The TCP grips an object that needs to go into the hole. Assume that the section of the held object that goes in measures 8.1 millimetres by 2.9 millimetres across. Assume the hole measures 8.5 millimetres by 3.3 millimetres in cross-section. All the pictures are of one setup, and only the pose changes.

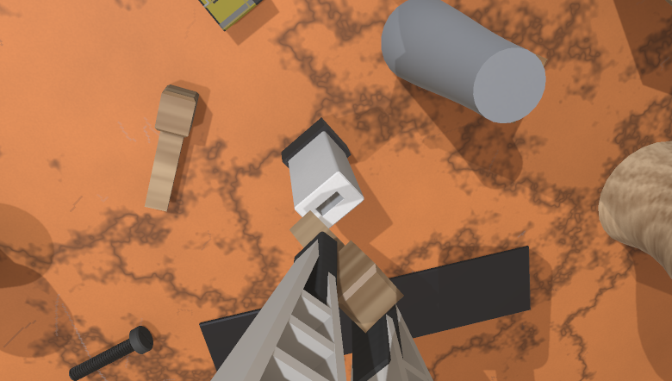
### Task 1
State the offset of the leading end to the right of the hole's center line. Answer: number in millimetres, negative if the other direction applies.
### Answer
-8.9
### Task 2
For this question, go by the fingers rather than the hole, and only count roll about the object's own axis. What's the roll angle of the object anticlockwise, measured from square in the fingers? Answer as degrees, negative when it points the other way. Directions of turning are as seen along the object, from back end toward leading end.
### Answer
-9
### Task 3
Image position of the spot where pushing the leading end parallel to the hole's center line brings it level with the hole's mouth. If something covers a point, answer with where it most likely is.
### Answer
(300, 208)

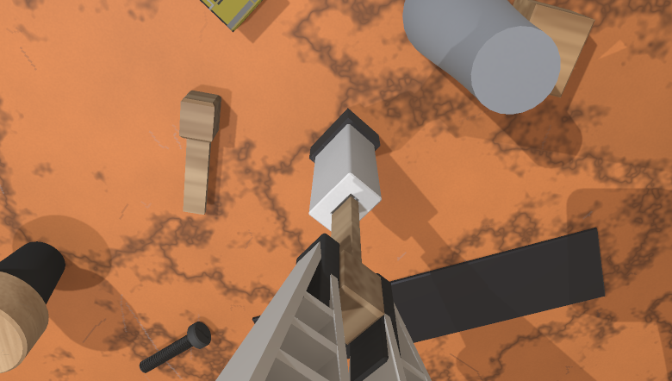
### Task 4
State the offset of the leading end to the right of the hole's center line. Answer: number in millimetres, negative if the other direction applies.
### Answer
0.0
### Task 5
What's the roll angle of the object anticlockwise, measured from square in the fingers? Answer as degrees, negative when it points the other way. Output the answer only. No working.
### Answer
0
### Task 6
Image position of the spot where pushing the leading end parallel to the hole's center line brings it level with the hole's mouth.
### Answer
(345, 207)

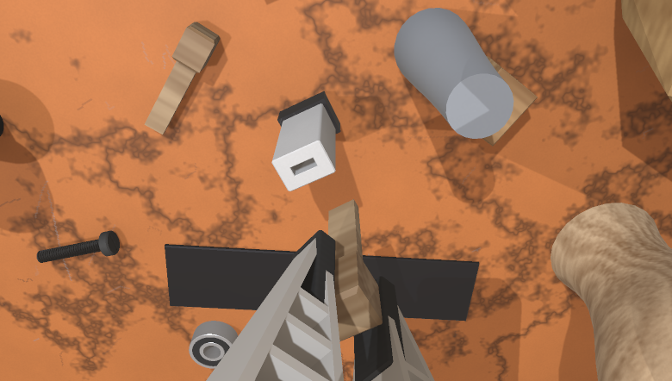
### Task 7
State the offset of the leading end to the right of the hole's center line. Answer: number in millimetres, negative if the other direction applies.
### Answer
12.9
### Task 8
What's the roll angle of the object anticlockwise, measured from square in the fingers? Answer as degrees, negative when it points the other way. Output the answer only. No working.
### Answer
-20
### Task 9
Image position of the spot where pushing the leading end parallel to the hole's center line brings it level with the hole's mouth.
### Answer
(342, 167)

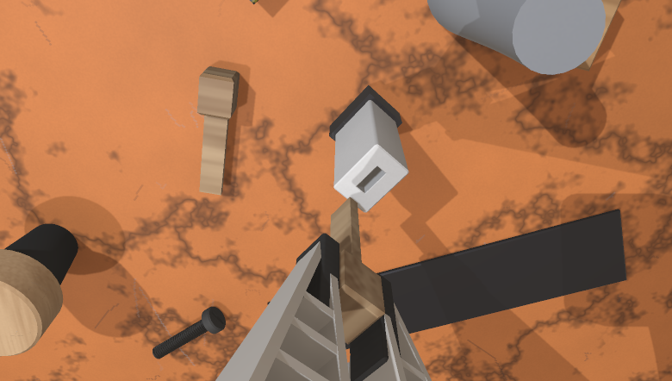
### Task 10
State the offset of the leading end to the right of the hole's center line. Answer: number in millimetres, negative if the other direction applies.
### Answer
-8.1
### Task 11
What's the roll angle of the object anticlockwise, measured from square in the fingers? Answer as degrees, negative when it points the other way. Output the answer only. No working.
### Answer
0
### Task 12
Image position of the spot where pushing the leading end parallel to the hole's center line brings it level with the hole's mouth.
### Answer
(344, 207)

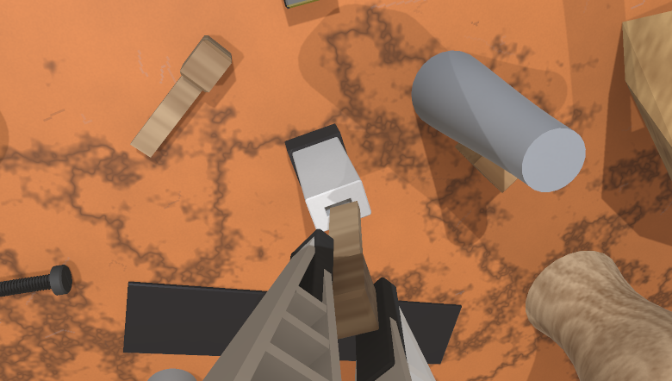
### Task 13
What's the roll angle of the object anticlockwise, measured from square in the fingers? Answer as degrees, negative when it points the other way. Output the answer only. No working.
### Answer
-31
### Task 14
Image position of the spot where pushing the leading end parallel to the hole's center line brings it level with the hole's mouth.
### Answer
(338, 193)

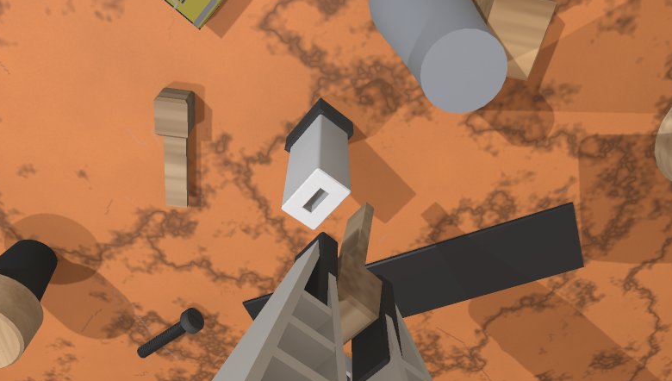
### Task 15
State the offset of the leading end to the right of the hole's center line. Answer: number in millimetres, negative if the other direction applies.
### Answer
13.0
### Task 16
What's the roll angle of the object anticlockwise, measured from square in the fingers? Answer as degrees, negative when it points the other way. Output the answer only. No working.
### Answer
1
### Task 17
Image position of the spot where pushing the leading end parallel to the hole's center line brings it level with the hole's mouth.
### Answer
(359, 202)

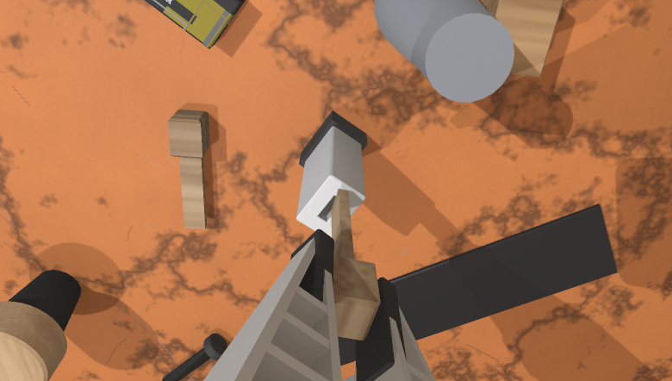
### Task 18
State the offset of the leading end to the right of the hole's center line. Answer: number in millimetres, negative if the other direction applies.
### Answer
2.5
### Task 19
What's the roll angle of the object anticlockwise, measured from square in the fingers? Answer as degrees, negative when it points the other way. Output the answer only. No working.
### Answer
27
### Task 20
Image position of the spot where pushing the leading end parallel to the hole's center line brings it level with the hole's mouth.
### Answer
(339, 198)

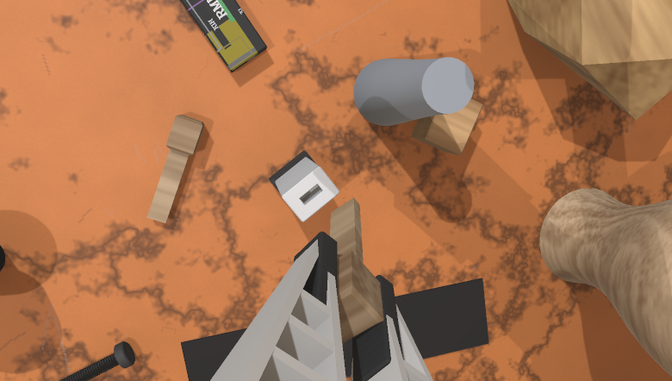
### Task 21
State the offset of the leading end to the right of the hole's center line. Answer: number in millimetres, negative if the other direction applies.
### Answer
3.8
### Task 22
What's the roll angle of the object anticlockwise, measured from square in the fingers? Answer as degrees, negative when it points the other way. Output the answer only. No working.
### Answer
-11
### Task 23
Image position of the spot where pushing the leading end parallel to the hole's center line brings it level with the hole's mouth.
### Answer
(321, 186)
